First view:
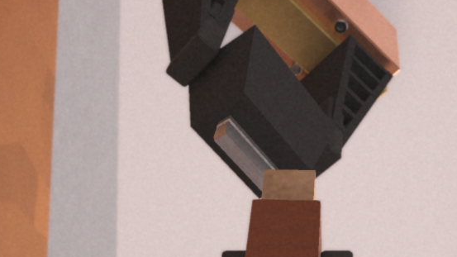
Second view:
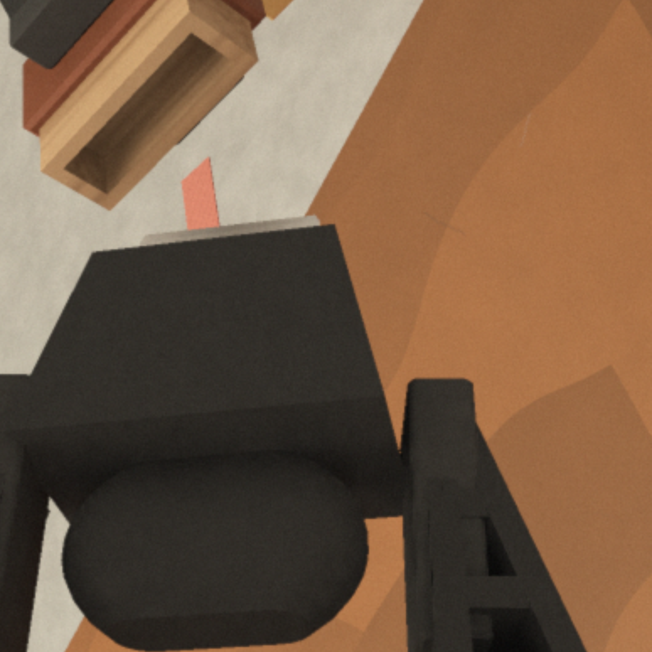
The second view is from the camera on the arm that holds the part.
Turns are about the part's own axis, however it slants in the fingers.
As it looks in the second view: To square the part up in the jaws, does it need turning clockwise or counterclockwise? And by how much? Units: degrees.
clockwise, 10.7°

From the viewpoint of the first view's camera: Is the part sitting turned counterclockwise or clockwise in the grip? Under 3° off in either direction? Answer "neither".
clockwise

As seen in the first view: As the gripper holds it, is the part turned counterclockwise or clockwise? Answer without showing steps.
clockwise

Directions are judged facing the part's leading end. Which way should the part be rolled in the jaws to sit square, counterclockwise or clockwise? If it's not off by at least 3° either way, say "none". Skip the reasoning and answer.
counterclockwise
